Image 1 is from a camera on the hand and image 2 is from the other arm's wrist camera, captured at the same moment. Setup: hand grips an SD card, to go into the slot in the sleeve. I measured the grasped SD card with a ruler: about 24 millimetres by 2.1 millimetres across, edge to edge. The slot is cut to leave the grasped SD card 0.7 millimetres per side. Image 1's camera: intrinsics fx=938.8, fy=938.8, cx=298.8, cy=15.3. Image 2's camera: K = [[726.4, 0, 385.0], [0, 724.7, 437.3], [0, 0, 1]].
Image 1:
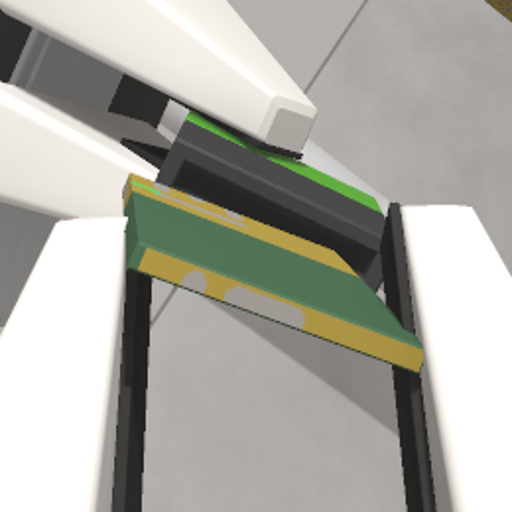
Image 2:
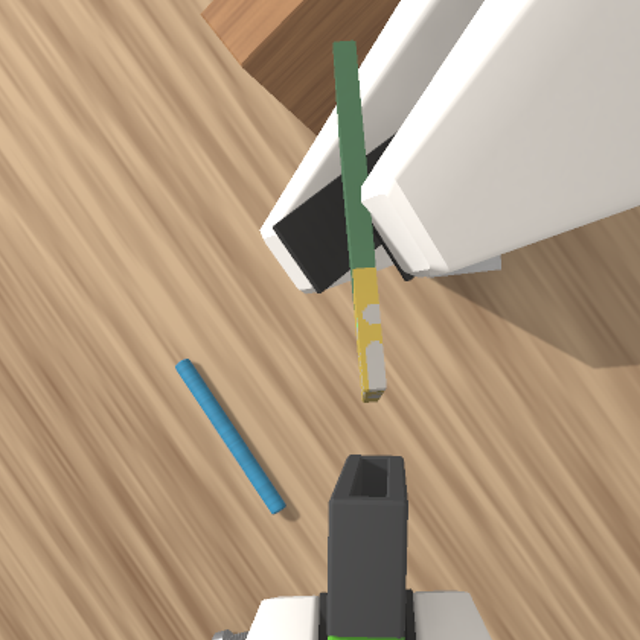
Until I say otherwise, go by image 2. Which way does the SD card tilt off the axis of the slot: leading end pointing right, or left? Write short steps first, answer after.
Leading end at [372, 397]
30 mm back along its center line: [347, 119]
If it were straight, that would be at [378, 105]
The difference has a component of 31.4 px left
At about 9.56 px/mm, that's 31.4 / 9.56 = 3.3 mm
Its tail end leans asin(3.3 / 30) = 6° that way, so its leading end points right
Answer: Right

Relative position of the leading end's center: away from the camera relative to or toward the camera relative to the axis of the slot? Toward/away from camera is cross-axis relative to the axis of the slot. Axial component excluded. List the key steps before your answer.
Image 2: leading end at [372, 397], slot at [372, 473]
Image 1: leading end at [230, 221], slot at [275, 220]
Let g be the gap along the axis, d the offset away from image 2's camera, and s the offset to the right in image 2
s ≈ -0.2 mm
In image 2 it looks 8.2 mm out along the axis: 0.98 g + 0.18 d = 8.2
In image 1 it looks -4.8 mm across the axis (right is positive): 0.88 d - 0.47 s = -4.8
Solving: g = 9.4 mm, d = -5.6 mm
Answer: Toward

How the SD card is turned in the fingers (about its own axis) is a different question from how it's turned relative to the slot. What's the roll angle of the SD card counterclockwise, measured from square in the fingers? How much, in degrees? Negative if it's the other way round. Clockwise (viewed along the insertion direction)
-25

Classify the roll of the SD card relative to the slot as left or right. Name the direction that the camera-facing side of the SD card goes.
Right

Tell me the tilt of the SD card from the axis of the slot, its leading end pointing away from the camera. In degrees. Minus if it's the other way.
-7

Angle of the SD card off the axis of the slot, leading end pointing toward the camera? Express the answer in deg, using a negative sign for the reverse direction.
7
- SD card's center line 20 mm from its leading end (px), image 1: [258, 268]
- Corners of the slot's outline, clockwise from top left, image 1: [184, 161], [377, 253], [364, 279], [171, 187]
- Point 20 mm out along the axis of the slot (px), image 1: [278, 274]
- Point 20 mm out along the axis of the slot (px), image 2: [376, 300]
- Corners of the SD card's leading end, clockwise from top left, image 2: [363, 392], [386, 390], [379, 401], [362, 403]
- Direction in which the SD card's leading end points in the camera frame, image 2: [0.09, 1.00, 0.01]
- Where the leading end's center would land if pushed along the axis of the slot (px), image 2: [370, 482]
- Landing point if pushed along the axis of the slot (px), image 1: [232, 200]
